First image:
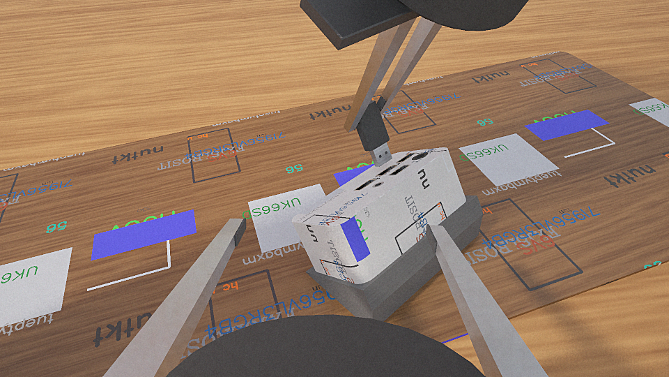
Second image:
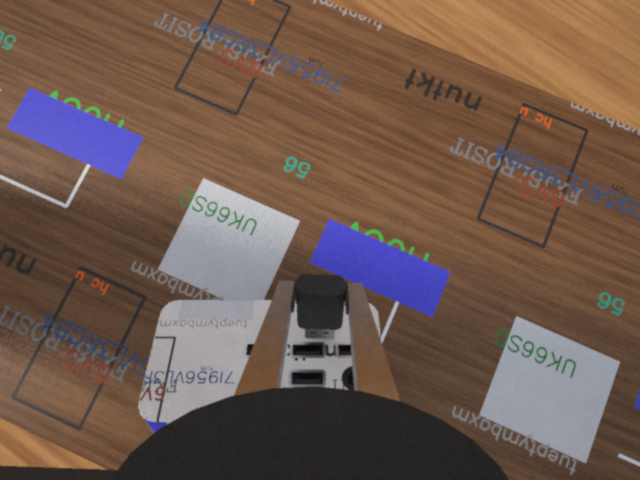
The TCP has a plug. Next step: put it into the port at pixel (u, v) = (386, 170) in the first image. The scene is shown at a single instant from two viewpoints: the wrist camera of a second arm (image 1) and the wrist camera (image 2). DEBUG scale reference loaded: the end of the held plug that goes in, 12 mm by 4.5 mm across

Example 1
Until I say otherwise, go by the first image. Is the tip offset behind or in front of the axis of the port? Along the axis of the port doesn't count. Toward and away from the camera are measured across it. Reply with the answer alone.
behind

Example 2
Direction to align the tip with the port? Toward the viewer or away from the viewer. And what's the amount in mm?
toward, 7.3 mm

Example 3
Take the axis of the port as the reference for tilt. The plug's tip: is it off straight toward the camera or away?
Away, by 2°.

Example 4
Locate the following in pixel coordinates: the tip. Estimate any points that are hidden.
x=383, y=162

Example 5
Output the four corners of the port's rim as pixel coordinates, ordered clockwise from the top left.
x=376, y=175, x=390, y=166, x=395, y=166, x=382, y=175

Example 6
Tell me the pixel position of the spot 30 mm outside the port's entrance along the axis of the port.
x=368, y=126

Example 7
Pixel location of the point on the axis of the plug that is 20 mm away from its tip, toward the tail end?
x=373, y=133

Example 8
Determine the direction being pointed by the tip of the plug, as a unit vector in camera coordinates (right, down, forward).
[0.37, 0.88, 0.29]

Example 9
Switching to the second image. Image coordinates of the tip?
x=319, y=333

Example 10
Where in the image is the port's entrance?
x=307, y=349

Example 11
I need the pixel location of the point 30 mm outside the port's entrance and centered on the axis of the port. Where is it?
x=307, y=310

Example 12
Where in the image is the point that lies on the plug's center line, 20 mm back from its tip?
x=320, y=310

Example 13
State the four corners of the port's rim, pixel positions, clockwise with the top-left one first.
x=292, y=344, x=322, y=344, x=323, y=355, x=292, y=355

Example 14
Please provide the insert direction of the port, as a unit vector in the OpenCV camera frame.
[-0.01, 0.64, 0.77]

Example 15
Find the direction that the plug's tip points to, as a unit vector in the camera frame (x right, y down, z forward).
[-0.01, 0.60, 0.80]

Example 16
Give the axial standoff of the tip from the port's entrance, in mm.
3.6 mm

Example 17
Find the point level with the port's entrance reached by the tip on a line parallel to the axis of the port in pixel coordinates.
x=319, y=338

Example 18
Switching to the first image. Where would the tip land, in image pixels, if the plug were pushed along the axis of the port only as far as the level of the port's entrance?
x=386, y=167

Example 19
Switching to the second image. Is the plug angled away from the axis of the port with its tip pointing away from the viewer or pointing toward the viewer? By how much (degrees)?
away, 3 degrees
